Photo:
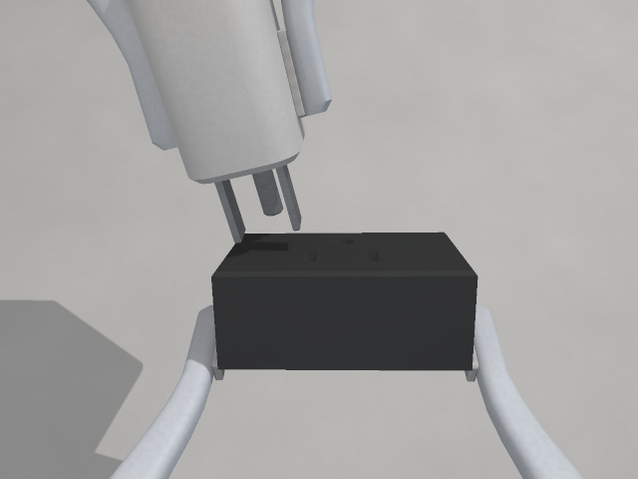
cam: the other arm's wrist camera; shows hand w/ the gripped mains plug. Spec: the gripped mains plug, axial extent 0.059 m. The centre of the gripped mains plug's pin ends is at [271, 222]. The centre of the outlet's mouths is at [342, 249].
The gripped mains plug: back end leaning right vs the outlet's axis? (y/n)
No

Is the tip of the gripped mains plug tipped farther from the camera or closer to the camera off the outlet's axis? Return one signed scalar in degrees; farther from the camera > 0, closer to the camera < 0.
9

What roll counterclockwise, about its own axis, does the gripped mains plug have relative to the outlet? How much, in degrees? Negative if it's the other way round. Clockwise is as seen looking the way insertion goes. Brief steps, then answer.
Across its tip, its midline runs from [241, 229] to [302, 215]
Matched to the outlet, that would run from [241, 229] to [302, 215]
So it's rolled about 0°
So: 0

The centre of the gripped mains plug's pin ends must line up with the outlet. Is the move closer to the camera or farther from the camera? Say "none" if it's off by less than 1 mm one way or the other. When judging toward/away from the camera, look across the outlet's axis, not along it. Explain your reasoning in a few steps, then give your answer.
Tip at [271, 222], outlet at [342, 249]
Gap along the axis ≈ 4.5 mm
Pushed straight in, it lands at [272, 242]
Its miss has a component of 8.6 px farther from the camera
Scale that way ≈ 1.22 px/mm
Offset = 8.6 / 1.22 = 7.0 mm
So: Closer

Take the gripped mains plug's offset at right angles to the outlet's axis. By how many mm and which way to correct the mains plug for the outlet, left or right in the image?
15.2 mm right
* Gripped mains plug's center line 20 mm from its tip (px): [245, 135]
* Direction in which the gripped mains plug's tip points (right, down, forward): [0.24, 0.89, 0.39]
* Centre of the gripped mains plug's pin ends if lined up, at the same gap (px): [342, 228]
